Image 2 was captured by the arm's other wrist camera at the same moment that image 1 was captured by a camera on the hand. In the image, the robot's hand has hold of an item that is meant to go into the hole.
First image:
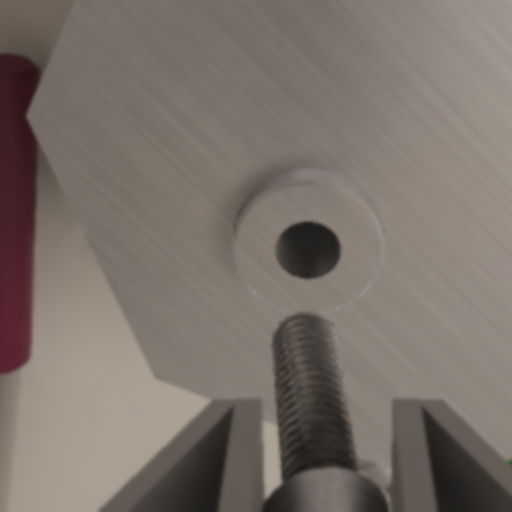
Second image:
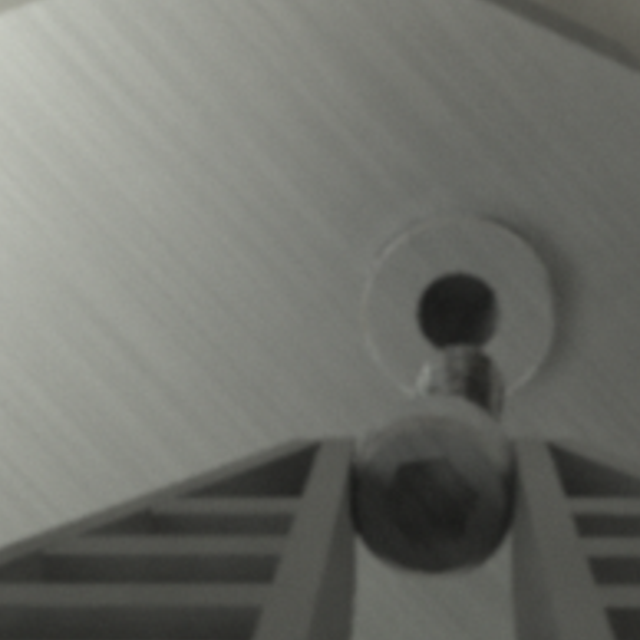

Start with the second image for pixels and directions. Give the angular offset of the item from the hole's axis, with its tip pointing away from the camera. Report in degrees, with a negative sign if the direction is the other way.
4

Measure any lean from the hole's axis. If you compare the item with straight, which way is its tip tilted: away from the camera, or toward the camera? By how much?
Away from the camera, 4 degrees

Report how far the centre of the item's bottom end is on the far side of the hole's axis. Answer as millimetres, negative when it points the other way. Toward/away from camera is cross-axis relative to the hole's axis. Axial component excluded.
0.8

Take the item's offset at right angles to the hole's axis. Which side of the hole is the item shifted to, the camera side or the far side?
The far side, 0.8 mm.

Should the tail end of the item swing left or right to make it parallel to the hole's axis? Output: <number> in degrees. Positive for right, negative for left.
5

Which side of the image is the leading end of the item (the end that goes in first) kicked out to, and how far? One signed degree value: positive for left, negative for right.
-5°
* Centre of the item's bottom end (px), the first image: (304, 336)
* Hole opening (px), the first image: (308, 250)
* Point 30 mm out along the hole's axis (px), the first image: (301, 461)
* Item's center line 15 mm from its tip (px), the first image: (318, 467)
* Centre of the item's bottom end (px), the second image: (462, 385)
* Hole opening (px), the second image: (458, 313)
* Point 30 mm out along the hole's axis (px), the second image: (466, 449)
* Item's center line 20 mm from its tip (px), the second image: (437, 475)
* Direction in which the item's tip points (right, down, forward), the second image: [0.10, -0.08, 0.99]
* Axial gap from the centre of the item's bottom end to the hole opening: 15.6 mm
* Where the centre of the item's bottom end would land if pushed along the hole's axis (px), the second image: (459, 323)
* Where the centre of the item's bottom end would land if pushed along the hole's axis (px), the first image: (307, 243)

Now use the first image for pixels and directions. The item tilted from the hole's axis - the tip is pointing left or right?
Left

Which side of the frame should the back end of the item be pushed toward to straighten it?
Left
